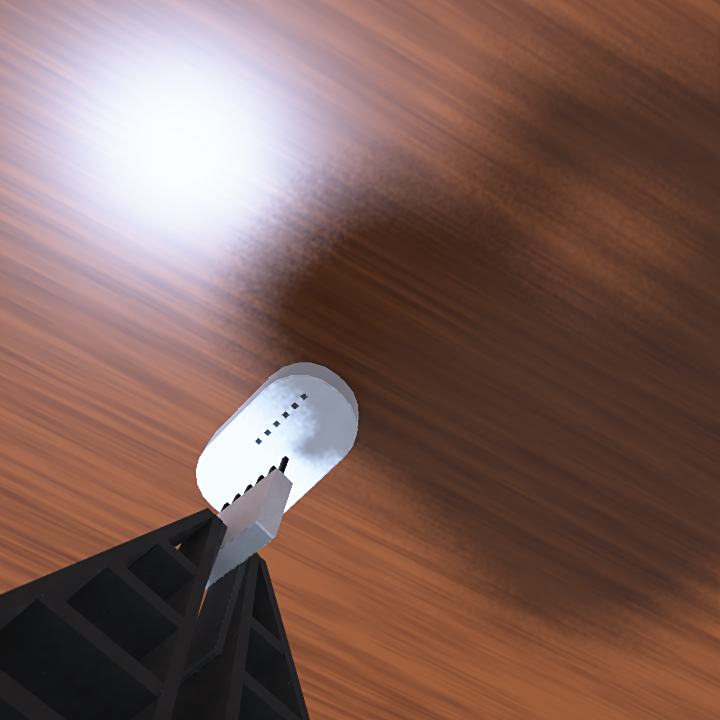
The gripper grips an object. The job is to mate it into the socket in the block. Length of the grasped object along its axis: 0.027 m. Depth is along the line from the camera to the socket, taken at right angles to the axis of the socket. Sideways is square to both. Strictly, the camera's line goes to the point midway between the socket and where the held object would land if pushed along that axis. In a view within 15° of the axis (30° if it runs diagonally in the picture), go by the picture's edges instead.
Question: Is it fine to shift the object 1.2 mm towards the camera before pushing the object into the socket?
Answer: No. Swing the object's rear end 2° towards the camera, pivoting on its leading end. Roll it 5° counterclockwise, as seen from its rear end. Then make that move, and slide it straight in.
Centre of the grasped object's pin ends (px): (255, 482)
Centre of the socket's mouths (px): (281, 419)
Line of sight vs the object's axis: 33°
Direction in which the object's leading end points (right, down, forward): [0.07, -0.34, 0.94]
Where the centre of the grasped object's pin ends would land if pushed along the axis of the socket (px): (278, 423)
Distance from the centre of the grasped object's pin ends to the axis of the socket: 1.2 mm
